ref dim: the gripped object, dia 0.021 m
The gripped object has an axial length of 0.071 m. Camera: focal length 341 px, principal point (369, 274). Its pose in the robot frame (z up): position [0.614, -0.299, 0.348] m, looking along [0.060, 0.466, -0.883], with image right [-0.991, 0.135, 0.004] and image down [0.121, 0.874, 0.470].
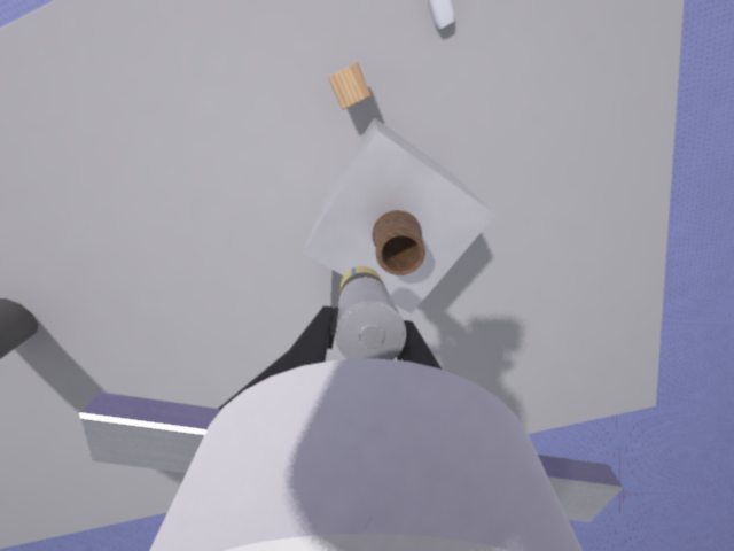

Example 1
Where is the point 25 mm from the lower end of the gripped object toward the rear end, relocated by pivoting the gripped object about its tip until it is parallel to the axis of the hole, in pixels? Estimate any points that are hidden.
(360, 315)
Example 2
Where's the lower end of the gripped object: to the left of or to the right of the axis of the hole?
Left
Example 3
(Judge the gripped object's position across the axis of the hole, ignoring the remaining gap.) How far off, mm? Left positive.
23 mm
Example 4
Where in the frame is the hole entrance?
(400, 253)
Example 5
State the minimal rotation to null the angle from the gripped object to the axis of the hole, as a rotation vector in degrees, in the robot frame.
[-17, 6, 0]
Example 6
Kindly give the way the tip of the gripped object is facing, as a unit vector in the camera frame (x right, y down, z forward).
[-0.06, -0.17, 0.98]
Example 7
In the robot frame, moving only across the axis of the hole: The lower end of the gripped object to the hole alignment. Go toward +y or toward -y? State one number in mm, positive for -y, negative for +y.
-4
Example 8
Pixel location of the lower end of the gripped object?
(361, 286)
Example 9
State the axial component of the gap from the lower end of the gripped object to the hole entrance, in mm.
41
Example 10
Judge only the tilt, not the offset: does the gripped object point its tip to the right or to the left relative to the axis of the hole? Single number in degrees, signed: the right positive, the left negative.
-5.0
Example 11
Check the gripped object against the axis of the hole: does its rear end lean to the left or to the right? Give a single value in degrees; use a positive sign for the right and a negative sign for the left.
5.0
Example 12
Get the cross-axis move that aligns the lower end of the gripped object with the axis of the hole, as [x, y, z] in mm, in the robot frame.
[-22.6, 4.0, 0.0]
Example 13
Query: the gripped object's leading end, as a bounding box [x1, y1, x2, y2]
[340, 266, 382, 307]
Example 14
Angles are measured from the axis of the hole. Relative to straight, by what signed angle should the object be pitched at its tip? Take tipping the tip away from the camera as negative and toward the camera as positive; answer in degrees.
+17.8°
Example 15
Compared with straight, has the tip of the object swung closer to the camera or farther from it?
farther
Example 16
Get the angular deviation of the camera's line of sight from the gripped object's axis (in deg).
12.2
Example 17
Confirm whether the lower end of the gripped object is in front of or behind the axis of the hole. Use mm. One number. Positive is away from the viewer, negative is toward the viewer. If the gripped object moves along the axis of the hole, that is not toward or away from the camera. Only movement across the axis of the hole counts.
-3
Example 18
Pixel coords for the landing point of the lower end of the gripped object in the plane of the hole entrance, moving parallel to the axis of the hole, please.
(362, 252)
